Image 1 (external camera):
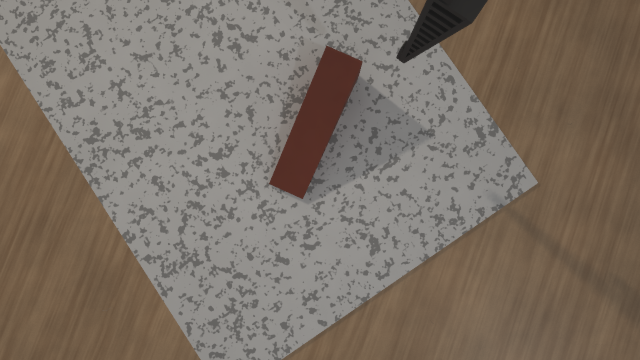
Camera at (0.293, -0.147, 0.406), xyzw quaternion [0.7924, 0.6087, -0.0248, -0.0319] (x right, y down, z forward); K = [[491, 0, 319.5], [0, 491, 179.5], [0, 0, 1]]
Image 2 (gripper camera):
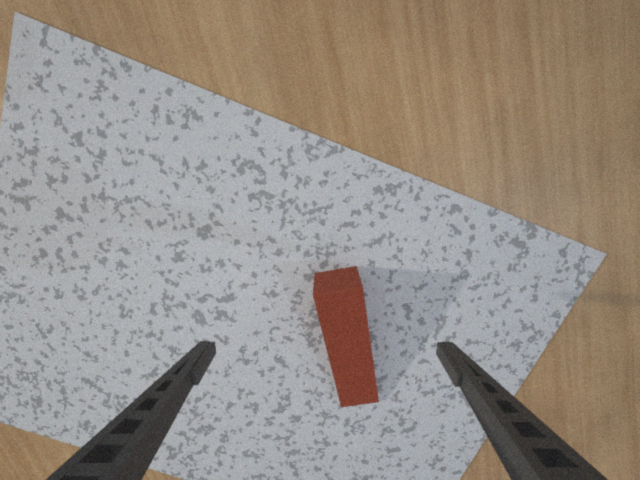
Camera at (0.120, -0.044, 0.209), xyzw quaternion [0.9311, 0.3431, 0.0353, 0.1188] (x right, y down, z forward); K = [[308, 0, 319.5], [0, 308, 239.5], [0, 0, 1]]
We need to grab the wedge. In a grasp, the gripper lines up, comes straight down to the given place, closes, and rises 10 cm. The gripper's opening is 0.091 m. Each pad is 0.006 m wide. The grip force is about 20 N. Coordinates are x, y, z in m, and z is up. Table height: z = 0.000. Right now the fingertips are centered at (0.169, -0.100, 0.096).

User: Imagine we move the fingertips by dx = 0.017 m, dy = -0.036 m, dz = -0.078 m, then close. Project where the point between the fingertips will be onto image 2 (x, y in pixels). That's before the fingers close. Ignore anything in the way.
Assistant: (310, 331)

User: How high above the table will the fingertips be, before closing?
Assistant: 0.019 m

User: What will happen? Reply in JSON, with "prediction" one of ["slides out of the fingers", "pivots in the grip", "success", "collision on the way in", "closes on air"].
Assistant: {"prediction": "success"}
